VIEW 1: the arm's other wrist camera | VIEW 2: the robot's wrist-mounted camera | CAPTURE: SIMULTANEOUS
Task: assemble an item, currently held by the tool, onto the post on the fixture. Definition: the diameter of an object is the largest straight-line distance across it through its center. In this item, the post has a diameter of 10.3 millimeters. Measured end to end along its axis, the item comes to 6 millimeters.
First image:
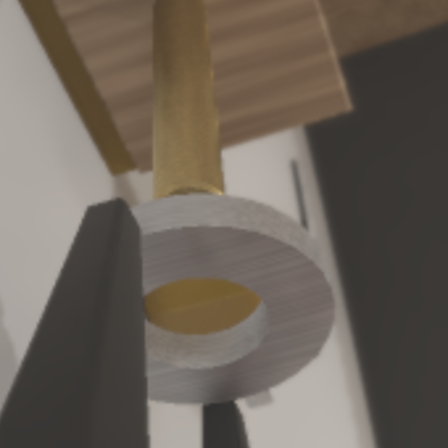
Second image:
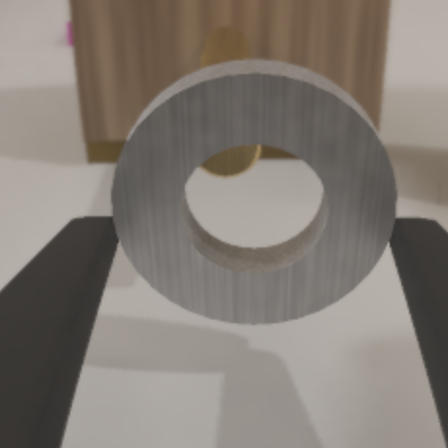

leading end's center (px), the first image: (197, 291)
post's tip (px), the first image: (190, 211)
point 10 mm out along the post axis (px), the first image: (192, 263)
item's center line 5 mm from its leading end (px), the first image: (199, 319)
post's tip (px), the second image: (225, 148)
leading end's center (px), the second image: (254, 189)
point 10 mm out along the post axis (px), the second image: (225, 179)
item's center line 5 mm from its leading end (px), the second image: (254, 208)
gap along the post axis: 11.7 mm
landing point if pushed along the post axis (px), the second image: (251, 151)
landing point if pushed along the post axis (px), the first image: (194, 229)

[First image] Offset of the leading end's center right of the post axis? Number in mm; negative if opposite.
0.4

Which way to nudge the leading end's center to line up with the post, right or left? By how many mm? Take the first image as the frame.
left, 0.4 mm

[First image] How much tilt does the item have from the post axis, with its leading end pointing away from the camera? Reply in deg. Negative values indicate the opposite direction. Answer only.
2

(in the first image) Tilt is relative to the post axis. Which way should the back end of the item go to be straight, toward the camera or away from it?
Away from the camera, by 2°.

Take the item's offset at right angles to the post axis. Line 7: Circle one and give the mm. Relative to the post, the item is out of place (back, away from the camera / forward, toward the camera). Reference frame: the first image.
Back, away from the camera, 3.7 mm

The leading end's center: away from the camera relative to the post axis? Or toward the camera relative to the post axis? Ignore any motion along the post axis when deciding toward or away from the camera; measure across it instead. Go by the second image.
away

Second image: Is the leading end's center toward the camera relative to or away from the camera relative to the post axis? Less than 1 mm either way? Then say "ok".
ok
